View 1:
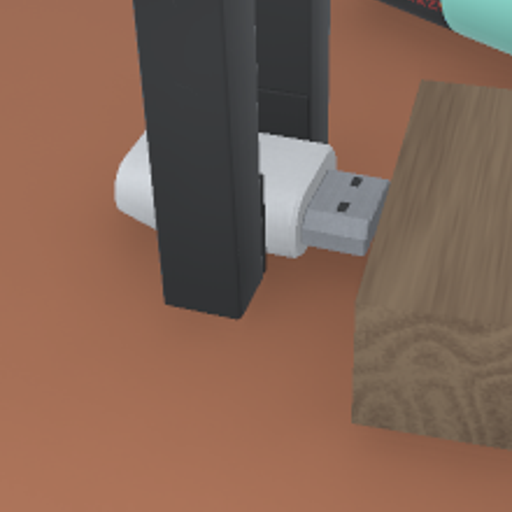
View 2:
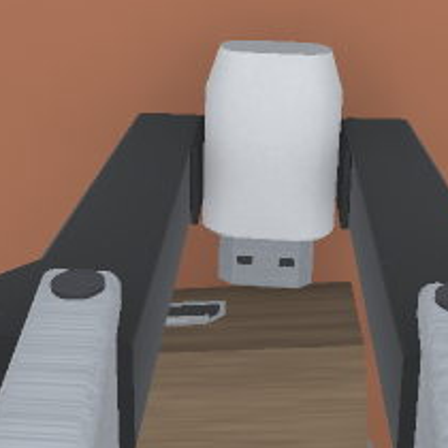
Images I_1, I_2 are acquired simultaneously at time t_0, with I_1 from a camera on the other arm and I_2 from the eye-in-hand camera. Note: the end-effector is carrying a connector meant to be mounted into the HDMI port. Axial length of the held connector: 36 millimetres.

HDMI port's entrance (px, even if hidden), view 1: x=385, y=257
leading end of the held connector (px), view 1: x=379, y=213
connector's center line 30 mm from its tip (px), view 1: x=176, y=174
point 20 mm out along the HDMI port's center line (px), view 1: x=231, y=236
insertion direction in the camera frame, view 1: [0.97, 0.12, -0.22]
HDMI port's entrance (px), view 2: x=171, y=314
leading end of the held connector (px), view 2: x=264, y=280
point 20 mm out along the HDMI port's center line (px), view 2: x=158, y=189
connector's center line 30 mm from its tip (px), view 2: x=273, y=88
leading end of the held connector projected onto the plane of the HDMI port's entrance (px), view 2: x=265, y=298
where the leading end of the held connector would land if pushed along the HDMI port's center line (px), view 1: x=401, y=216
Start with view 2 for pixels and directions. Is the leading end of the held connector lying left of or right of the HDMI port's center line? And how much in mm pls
right, 14 mm
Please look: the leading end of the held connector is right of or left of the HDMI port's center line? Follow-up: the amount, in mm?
right, 14 mm
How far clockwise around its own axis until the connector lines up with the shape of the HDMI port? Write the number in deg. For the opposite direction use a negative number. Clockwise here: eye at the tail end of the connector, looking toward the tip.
-1
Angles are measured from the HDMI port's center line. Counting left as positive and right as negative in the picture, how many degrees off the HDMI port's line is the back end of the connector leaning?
-6°
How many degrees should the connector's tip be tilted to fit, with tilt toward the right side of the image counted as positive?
6°
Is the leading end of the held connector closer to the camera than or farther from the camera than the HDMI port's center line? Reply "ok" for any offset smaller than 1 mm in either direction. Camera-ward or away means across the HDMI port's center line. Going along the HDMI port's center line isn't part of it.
farther
